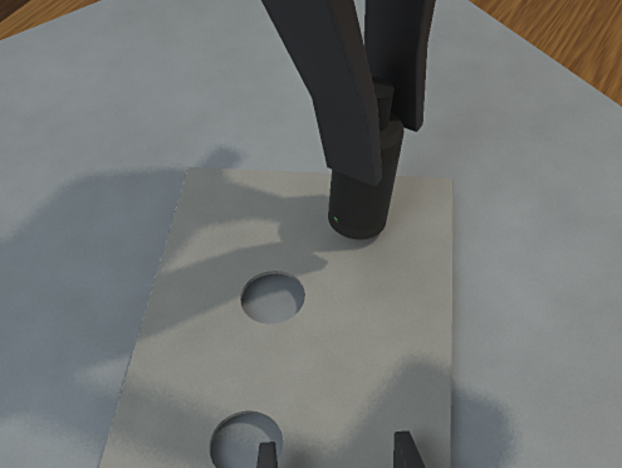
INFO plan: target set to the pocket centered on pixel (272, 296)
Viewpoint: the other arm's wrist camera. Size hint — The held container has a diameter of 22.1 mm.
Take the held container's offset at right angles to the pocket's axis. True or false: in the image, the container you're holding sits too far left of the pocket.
False

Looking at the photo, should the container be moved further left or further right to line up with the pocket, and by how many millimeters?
Further left, 33.4 mm

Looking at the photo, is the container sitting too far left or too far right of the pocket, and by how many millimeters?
Too far right, 33.4 mm

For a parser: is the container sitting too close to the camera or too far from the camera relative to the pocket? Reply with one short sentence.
It is too far from the camera.

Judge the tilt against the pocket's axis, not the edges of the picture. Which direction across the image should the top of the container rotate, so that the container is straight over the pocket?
Left

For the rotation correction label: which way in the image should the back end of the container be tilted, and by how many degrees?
Left, 7°

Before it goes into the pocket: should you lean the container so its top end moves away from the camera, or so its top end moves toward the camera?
toward

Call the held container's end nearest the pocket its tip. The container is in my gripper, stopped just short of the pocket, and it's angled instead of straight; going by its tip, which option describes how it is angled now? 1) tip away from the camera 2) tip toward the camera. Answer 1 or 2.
2

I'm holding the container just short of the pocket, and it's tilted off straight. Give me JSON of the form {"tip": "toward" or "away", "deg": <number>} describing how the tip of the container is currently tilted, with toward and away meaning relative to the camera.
{"tip": "toward", "deg": 3}
